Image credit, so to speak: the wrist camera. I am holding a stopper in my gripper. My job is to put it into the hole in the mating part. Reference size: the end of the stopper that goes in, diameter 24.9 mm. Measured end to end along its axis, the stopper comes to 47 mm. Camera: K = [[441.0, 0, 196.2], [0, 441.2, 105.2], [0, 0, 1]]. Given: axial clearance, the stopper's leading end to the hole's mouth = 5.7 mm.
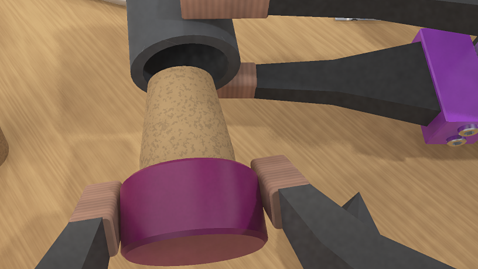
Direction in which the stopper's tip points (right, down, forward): [-0.09, -0.87, 0.49]
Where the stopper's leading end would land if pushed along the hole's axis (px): (178, 68)
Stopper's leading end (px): (180, 84)
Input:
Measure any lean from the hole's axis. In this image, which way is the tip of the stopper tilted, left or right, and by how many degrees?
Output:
Right, 2 degrees
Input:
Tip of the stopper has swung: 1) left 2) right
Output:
2
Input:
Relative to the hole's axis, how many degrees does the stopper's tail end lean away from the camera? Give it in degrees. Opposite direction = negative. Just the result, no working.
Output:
0
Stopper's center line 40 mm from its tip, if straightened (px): (198, 222)
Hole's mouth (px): (186, 70)
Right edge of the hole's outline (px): (228, 64)
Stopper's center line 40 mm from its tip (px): (192, 223)
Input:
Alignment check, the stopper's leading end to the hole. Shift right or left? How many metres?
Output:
Right, 0.002 m
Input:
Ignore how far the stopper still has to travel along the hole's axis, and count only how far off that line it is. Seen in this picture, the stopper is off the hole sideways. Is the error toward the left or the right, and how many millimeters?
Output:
Toward the left, 2 mm
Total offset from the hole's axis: 0.003 m
